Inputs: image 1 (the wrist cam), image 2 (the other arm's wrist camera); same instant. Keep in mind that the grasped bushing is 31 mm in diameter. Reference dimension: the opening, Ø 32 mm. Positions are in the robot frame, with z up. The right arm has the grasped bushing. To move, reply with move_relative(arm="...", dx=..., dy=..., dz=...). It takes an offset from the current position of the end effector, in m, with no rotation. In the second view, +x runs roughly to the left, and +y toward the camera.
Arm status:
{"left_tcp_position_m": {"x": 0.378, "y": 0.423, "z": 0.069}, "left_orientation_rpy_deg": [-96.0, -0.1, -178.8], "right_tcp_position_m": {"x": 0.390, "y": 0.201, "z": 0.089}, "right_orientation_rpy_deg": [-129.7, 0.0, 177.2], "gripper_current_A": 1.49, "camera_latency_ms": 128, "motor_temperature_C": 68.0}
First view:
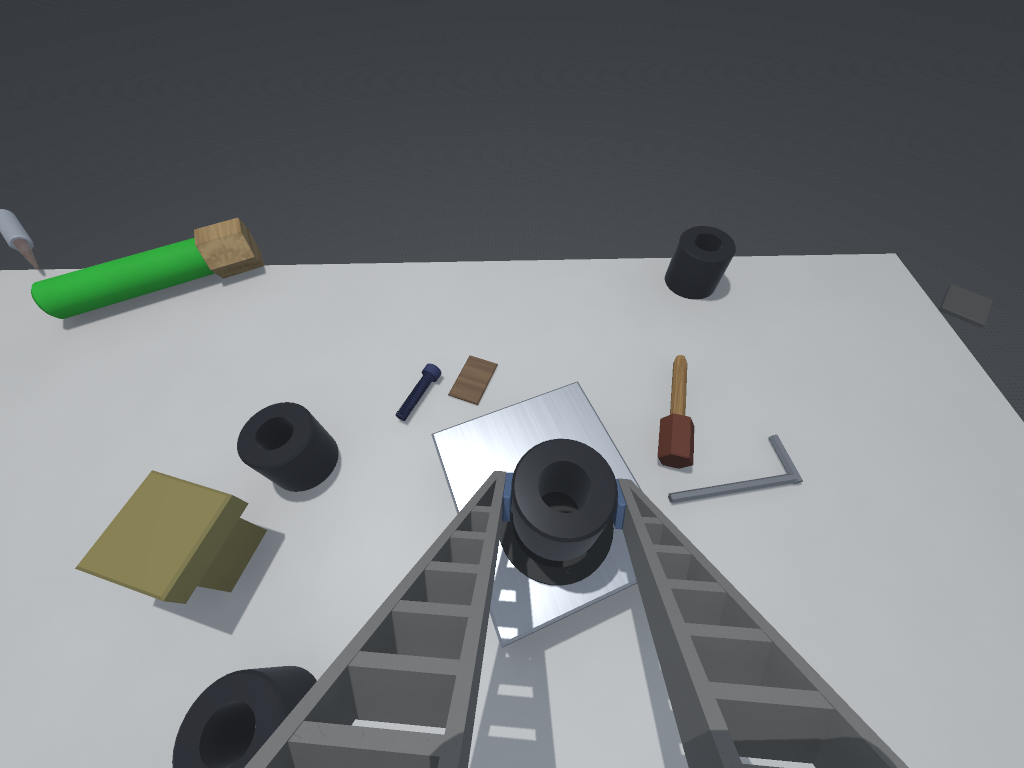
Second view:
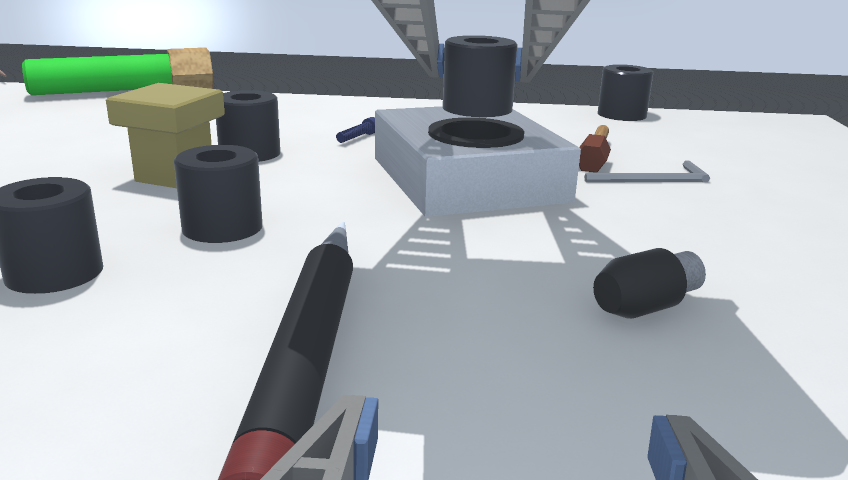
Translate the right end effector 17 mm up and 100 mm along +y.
move_relative(arm="right", dx=0.000, dy=0.100, dz=0.017)
